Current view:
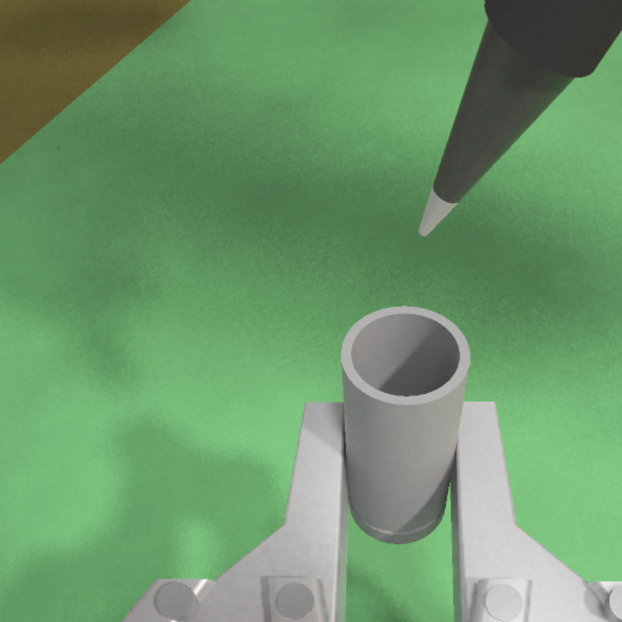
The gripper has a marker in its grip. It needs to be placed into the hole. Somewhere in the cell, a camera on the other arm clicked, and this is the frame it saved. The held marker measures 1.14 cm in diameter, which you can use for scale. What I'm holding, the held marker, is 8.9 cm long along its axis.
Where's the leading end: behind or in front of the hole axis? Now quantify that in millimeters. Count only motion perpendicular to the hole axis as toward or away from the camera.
Behind, 7.9 mm
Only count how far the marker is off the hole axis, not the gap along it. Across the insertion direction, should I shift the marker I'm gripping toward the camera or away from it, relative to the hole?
I should shift it toward the camera.
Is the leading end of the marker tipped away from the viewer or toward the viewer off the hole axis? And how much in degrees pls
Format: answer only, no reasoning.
Away, 1°
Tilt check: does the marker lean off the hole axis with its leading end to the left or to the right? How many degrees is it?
Left, 22°
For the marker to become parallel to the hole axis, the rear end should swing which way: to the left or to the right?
Left
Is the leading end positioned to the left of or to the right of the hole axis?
Right
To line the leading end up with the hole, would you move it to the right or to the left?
Left
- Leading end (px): (422, 232)
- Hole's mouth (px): (405, 353)
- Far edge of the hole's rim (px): (408, 313)
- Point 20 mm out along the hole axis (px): (412, 219)
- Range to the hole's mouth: 9.1 cm
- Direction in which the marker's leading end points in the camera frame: [-0.37, 0.48, 0.80]
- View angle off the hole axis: 41°
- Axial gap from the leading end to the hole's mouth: 11.8 mm
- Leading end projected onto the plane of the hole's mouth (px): (417, 306)
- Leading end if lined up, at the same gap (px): (409, 281)
